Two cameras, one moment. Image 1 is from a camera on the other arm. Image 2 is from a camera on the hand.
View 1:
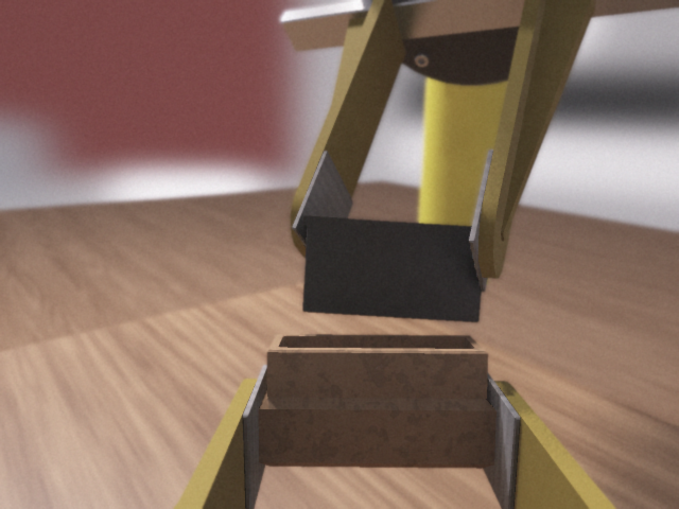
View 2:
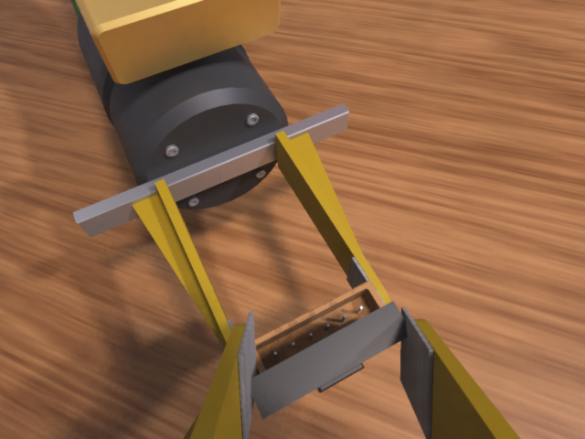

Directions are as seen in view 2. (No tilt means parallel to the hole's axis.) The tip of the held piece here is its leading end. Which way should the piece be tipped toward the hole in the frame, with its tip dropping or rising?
dropping
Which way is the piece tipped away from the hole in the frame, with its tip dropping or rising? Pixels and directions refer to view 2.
rising
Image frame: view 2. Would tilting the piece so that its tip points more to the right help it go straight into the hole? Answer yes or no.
no
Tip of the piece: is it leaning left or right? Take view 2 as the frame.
Right.
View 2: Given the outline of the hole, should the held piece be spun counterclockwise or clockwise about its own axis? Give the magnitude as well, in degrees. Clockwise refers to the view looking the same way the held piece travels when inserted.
0°
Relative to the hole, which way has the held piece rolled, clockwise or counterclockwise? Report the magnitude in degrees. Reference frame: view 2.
0°
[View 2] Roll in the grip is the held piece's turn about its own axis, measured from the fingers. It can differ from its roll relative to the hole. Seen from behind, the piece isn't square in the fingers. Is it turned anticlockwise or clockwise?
anticlockwise
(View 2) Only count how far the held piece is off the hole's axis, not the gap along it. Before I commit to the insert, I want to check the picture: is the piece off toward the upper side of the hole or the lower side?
It's off toward the lower side in the picture.
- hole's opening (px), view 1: x=375, y=342
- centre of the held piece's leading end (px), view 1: x=389, y=314
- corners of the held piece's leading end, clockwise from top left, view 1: x=304, y=306, x=469, y=316, x=480, y=323, x=301, y=312
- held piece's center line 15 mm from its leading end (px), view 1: x=393, y=248
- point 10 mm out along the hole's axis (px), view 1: x=375, y=294
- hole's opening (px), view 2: x=319, y=328
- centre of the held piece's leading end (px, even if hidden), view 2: x=326, y=363
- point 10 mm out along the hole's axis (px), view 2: x=322, y=321
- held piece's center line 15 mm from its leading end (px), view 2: x=329, y=359
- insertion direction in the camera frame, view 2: [-0.01, 0.44, 0.90]
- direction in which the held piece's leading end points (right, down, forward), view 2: [0.02, 0.39, 0.92]
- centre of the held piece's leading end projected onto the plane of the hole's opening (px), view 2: x=325, y=365
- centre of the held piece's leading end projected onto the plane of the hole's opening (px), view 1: x=388, y=330
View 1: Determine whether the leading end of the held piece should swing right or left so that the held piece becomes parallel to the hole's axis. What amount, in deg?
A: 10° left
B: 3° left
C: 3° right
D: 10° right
C
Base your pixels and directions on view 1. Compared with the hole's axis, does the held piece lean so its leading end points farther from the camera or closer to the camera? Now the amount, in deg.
3° closer
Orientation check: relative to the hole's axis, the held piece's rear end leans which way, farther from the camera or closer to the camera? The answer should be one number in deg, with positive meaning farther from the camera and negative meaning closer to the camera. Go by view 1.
+3
